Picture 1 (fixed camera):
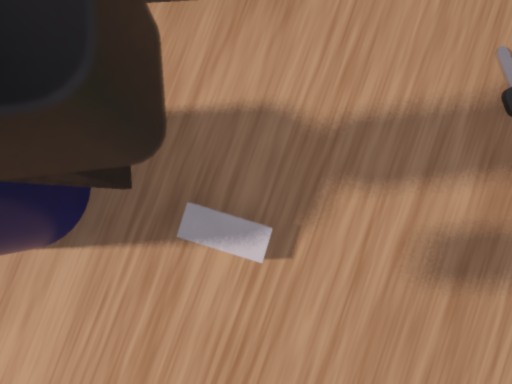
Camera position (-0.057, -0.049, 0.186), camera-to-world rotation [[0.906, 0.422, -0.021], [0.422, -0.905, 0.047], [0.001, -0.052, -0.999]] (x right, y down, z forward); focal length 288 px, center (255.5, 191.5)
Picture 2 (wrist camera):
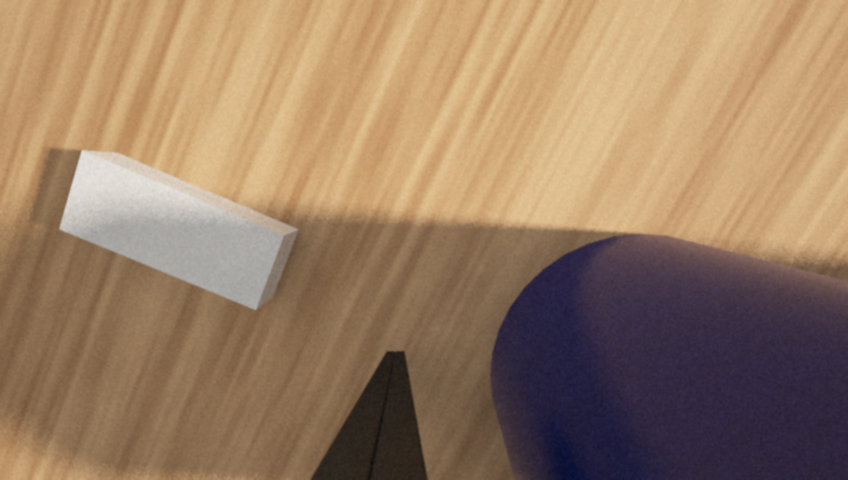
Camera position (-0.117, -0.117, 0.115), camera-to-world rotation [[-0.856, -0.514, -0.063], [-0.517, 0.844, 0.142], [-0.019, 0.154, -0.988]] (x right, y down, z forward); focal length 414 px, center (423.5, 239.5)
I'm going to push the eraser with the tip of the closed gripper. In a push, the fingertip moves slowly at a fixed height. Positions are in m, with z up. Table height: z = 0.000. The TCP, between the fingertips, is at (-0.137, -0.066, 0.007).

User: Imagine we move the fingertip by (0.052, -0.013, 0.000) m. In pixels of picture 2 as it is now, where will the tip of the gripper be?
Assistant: (254, 235)

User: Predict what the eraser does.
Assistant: It slides, and turns counterclockwise by about 15° (seen from above).

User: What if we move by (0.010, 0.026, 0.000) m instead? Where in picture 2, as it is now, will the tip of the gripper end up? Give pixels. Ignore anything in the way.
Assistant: (321, 428)

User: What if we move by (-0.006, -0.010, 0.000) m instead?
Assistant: (434, 356)
